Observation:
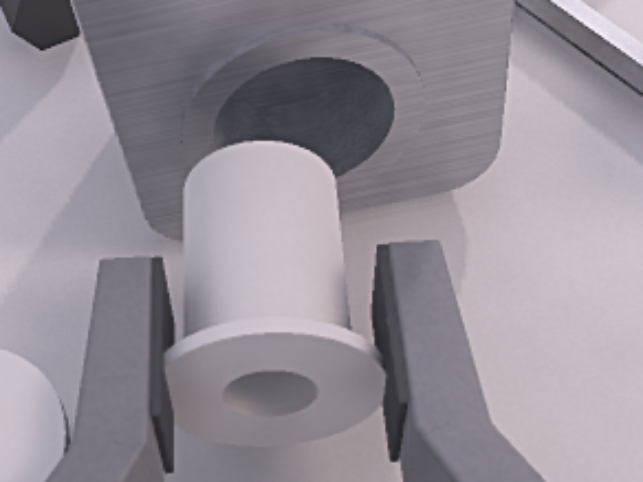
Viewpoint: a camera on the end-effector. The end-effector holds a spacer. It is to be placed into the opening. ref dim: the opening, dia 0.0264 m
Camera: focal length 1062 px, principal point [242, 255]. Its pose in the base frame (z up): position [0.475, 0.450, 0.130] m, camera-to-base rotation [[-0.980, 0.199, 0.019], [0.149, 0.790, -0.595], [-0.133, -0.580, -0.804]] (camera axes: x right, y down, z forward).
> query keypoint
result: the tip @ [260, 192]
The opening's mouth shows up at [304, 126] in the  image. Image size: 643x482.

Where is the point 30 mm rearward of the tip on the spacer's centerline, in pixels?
[269, 383]
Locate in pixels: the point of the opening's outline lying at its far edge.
[315, 183]
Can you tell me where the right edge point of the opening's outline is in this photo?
[394, 105]
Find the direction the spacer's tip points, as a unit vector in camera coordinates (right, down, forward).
[-0.03, -0.81, 0.59]
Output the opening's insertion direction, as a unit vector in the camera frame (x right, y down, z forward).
[-0.15, -0.79, 0.59]
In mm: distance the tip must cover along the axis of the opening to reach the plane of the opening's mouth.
10 mm
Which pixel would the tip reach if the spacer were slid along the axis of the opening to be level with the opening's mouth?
[249, 139]
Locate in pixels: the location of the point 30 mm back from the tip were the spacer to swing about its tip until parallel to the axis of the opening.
[299, 378]
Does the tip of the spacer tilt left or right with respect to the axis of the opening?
right
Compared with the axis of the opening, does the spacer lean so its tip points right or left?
right
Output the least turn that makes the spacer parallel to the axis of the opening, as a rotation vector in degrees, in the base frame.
[0, 0, 7]
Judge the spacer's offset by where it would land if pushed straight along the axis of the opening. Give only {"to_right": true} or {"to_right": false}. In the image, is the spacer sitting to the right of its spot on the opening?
{"to_right": false}
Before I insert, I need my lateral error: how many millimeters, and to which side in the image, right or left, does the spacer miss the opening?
8 mm, left
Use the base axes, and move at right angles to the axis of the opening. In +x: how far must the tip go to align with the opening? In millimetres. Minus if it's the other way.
-8
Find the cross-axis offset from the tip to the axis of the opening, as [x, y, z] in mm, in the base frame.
[-8.1, 0.0, 0.3]
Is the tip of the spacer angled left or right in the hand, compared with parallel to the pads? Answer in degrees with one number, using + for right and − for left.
0.3
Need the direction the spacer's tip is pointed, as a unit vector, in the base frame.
[-0.12, -0.99, 0.00]
